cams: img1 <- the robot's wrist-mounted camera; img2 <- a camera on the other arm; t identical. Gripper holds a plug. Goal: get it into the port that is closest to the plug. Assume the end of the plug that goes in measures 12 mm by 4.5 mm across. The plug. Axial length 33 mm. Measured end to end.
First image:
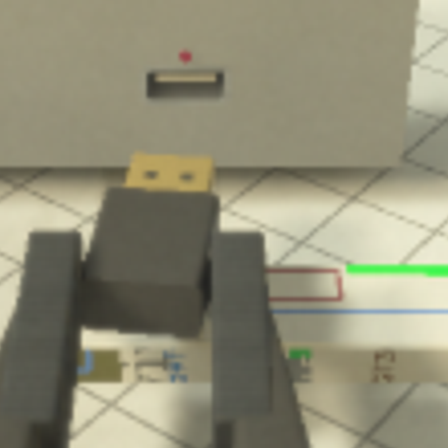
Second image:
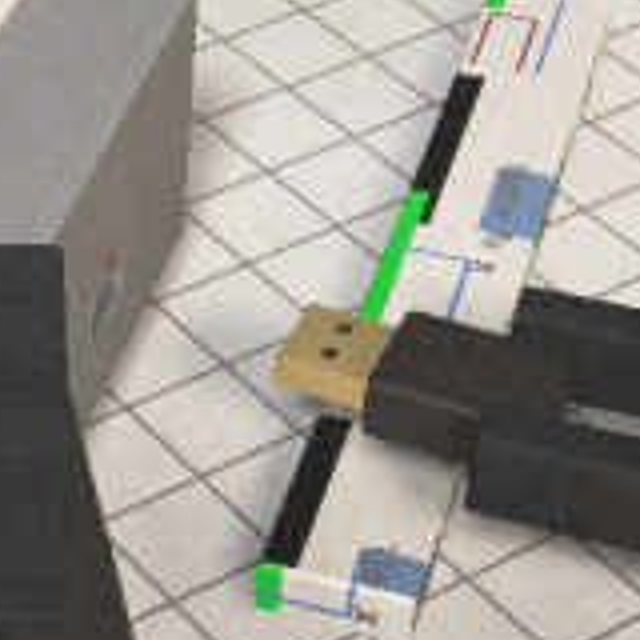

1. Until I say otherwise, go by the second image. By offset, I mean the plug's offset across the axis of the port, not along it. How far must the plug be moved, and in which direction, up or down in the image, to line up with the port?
1 mm up
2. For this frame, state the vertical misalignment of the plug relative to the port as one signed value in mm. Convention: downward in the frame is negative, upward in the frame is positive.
-1 mm
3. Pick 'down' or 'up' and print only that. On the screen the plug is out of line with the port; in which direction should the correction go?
up
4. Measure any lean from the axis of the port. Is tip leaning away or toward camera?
away
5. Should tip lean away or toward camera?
toward
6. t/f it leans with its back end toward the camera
true
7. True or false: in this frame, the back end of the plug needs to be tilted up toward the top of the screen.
True
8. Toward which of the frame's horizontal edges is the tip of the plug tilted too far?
Toward the top edge
